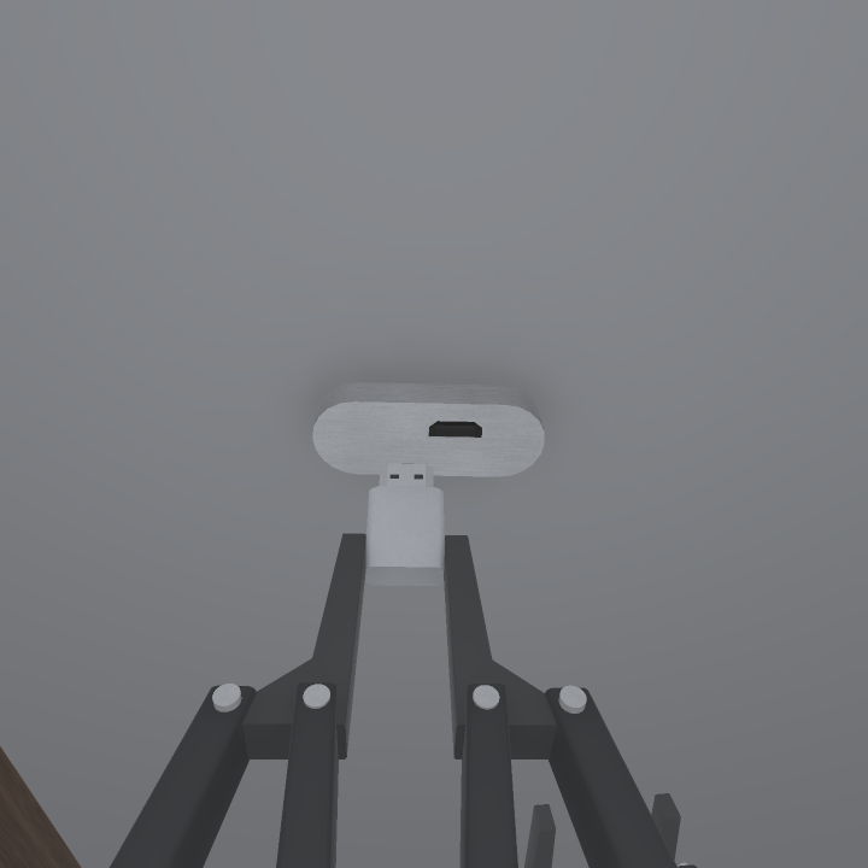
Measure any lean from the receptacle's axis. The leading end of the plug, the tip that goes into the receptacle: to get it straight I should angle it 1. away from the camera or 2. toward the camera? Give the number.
1
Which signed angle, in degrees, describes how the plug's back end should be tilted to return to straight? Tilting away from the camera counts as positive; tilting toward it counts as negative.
-17°
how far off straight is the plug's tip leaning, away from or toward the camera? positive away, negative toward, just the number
-17°
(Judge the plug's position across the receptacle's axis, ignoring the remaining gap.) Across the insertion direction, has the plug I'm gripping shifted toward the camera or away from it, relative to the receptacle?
It has shifted away from the camera.
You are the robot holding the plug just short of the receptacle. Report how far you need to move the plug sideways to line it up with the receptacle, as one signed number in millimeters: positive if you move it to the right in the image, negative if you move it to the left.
+13 mm
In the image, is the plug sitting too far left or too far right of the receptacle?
Left
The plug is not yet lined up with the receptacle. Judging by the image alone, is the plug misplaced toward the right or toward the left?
Toward the left
